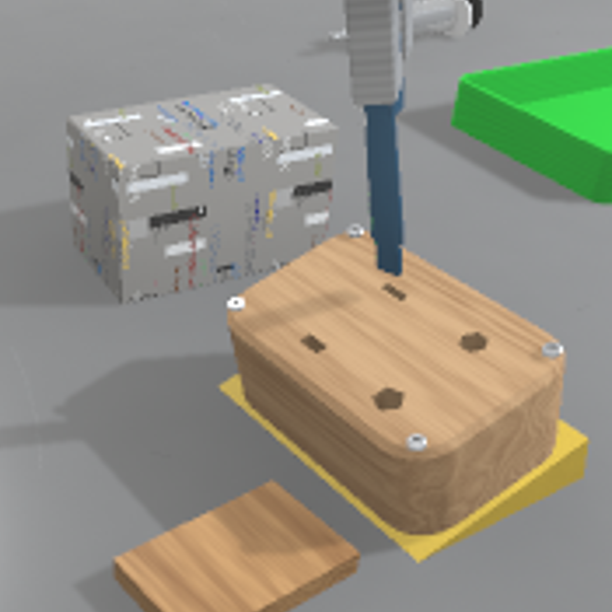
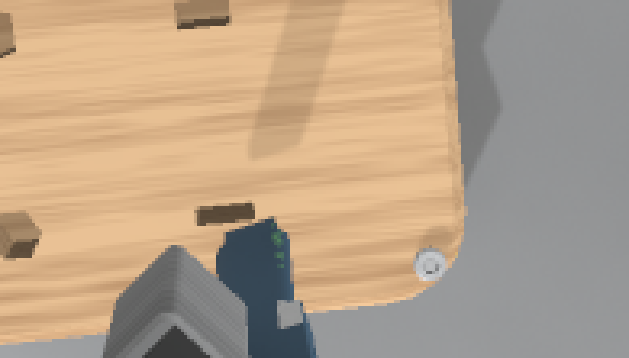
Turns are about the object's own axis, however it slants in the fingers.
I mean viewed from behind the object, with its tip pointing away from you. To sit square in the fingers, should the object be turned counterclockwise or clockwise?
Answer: Counterclockwise
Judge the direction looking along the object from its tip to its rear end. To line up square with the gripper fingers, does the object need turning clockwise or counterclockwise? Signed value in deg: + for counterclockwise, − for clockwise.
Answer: -28
